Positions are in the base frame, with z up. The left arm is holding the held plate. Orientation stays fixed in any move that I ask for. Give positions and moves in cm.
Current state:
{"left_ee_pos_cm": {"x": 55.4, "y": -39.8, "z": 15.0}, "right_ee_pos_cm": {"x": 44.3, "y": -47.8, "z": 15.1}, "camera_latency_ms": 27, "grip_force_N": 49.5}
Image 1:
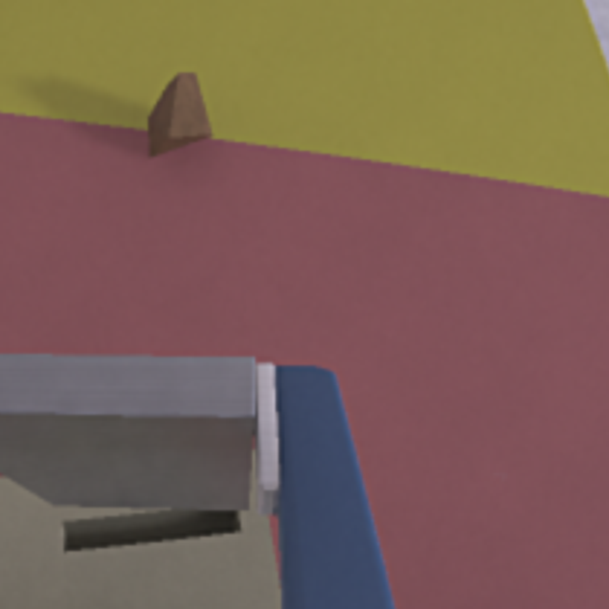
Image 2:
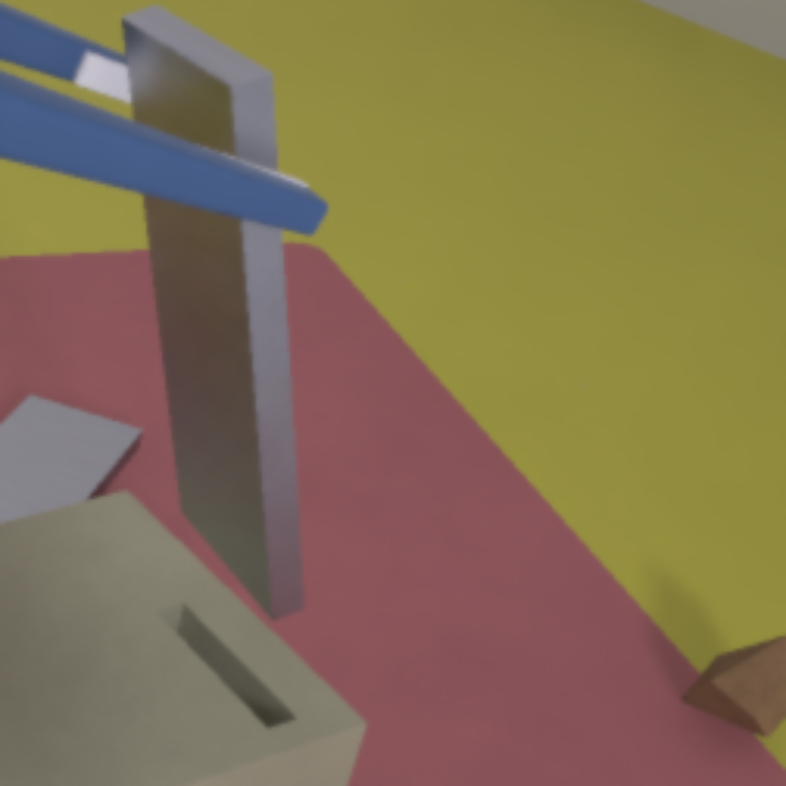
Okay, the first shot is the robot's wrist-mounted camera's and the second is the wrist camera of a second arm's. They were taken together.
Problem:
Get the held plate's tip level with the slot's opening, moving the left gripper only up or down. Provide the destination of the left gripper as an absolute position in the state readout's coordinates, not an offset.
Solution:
{"x": 55.4, "y": -39.8, "z": 12.4}
